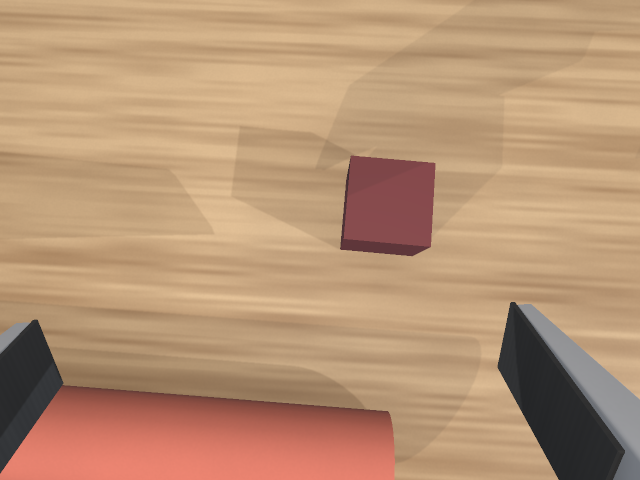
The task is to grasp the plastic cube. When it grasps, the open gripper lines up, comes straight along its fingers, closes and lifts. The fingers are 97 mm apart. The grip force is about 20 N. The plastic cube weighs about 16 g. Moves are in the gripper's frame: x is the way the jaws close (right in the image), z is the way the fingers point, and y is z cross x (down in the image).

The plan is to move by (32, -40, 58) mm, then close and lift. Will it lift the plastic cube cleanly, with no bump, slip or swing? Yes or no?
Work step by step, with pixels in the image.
Open fingertips: (225, 106) and (554, 94)
Their height above the table: 33 mm
Way in: clear.
Between the pads: nothing. They close 7 mm to the side of it.
Answer: No
